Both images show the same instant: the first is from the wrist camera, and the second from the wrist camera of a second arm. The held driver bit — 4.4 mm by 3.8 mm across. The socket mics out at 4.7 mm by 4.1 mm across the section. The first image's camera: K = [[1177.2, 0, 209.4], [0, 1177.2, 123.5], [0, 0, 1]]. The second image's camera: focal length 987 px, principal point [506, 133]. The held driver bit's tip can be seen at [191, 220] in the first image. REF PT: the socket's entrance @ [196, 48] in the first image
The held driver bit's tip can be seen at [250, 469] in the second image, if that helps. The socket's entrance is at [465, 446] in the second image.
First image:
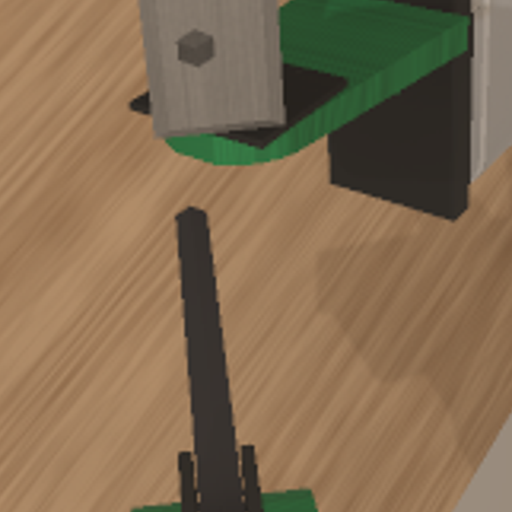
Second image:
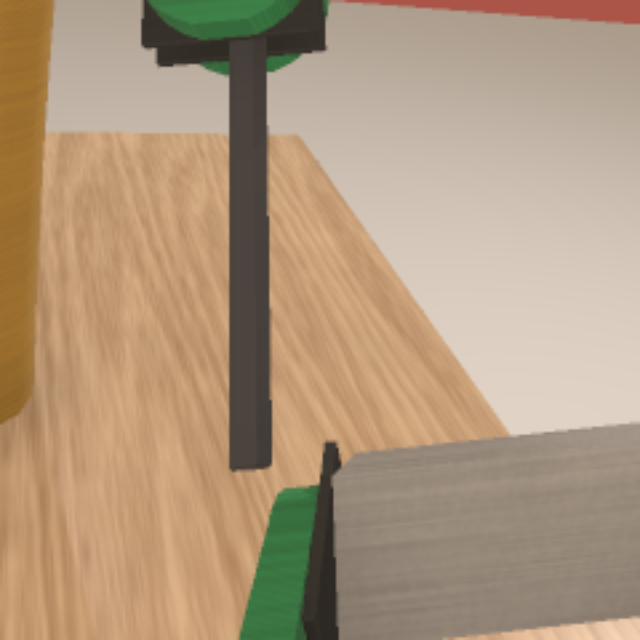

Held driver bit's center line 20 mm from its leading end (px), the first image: [202, 322]
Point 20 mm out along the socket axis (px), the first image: [210, 132]
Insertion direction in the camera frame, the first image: [-0.08, -0.46, 0.88]
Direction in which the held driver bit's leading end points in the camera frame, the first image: [-0.07, -0.46, 0.89]
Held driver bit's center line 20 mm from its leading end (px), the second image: [249, 276]
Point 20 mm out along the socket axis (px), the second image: [449, 251]
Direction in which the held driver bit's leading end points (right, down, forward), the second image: [0.10, 0.93, -0.36]
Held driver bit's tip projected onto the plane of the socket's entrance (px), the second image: [250, 471]
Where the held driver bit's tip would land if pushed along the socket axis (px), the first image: [191, 219]

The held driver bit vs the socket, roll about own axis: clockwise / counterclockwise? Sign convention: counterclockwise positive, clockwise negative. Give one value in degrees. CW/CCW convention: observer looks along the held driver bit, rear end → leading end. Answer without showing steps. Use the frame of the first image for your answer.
0

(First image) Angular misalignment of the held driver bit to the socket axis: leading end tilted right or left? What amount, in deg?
1 degree right

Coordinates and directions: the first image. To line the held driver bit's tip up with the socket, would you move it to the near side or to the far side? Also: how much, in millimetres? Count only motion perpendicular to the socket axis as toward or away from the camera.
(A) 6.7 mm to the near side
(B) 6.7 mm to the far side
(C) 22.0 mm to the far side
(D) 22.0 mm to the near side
D

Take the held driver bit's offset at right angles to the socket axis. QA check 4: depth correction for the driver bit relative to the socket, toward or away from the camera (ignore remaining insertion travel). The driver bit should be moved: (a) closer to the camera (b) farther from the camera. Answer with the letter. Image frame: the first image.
a

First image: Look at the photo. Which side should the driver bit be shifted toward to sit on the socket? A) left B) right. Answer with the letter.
B
